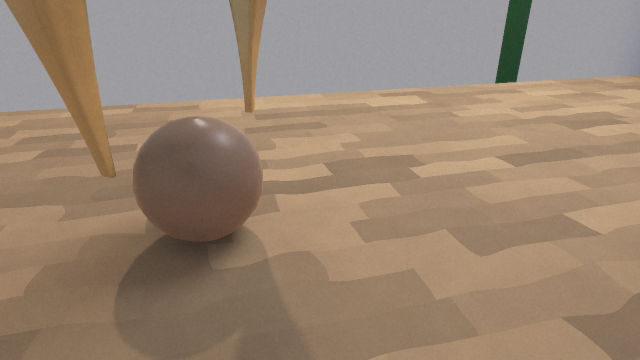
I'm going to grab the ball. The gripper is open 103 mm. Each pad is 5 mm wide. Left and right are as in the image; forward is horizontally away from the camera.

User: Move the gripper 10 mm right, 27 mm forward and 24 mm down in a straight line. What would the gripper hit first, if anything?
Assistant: The ball
